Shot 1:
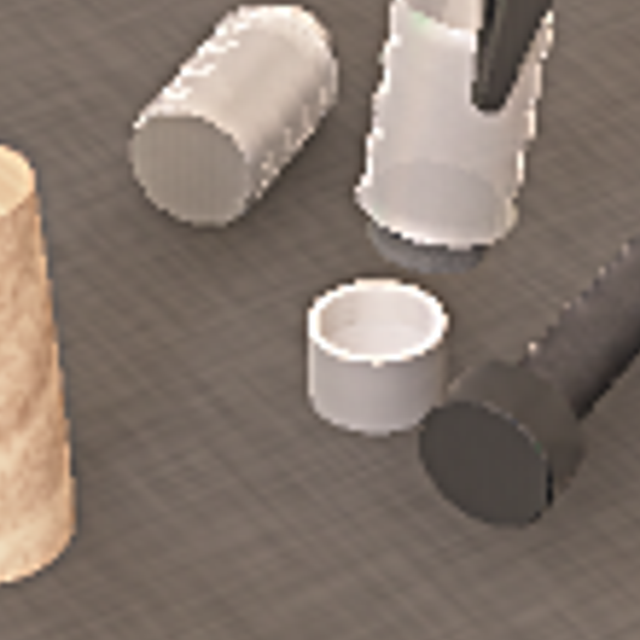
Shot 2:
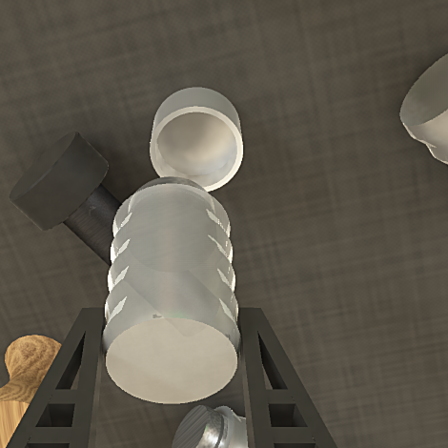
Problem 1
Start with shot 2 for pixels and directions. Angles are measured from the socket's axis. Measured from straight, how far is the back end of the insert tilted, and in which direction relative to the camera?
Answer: 11°, away from the camera
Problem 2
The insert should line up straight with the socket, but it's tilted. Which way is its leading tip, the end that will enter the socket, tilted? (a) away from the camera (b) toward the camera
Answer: b
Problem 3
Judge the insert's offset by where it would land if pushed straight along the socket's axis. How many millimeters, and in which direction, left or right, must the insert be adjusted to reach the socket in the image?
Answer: 5.6 mm, right
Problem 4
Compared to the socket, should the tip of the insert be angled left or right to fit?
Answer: Right.
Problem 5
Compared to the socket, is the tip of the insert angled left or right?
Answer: Left.
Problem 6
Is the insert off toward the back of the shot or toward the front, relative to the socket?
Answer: Toward the back
